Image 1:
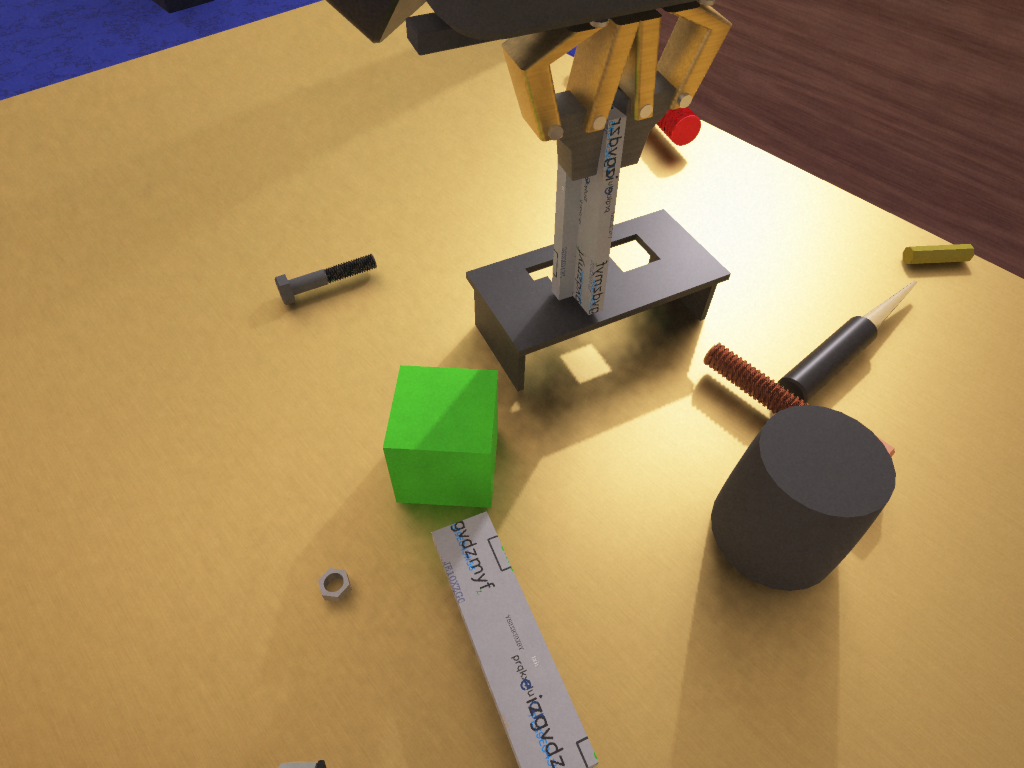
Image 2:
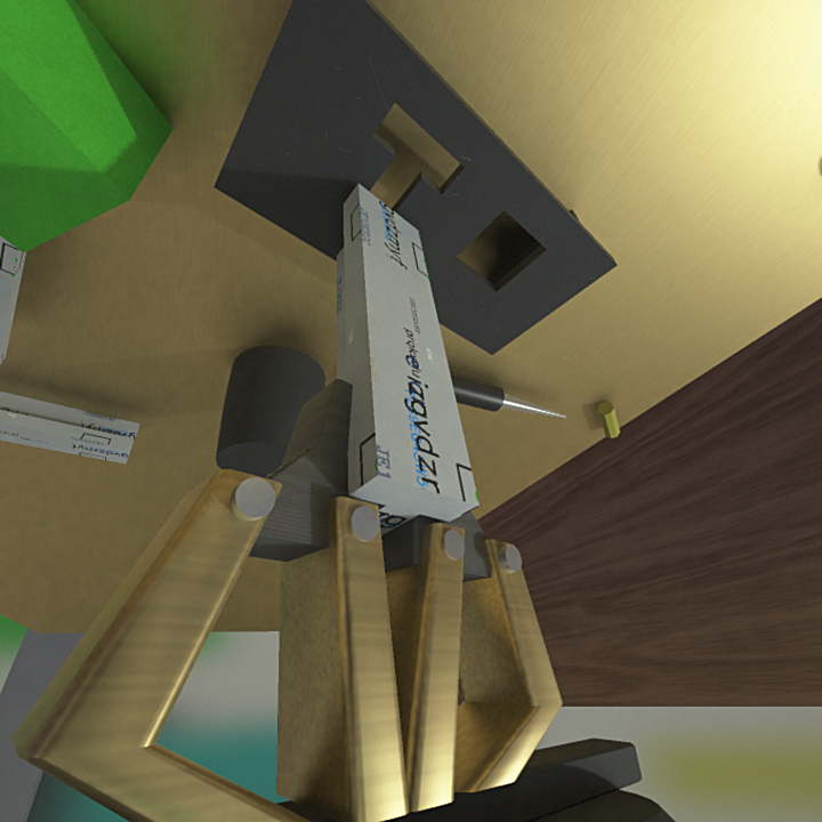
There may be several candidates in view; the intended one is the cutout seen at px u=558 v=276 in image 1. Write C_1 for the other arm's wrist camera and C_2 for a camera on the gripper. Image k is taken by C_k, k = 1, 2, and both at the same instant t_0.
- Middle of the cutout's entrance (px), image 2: (402, 175)
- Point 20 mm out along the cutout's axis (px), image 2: (406, 221)

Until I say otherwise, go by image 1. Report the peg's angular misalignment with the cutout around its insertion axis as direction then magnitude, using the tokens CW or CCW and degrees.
CW 2

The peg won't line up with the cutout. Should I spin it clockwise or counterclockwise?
Spin it 2° counterclockwise.

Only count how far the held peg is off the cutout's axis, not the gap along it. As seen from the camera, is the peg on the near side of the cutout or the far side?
near

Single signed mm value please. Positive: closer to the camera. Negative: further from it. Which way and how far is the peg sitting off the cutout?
14.0
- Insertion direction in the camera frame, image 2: [-0.05, -0.83, 0.56]
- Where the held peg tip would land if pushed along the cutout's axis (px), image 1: (583, 301)
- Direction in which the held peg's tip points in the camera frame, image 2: [-0.11, -0.79, 0.60]
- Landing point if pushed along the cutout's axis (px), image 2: (367, 232)
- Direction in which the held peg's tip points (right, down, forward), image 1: [0.01, 0.68, 0.73]
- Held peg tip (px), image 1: (583, 298)
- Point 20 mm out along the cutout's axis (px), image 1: (562, 240)
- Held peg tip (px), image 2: (367, 236)
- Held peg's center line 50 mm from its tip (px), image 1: (593, 192)
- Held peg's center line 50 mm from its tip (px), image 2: (377, 368)

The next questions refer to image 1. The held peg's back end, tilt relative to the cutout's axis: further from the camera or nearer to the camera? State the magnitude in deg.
Further, 4 deg

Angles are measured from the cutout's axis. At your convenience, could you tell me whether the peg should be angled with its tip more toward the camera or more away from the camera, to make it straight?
Away

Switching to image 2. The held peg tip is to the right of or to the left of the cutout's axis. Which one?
Left

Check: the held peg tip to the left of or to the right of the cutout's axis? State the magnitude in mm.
Left, 9.8 mm
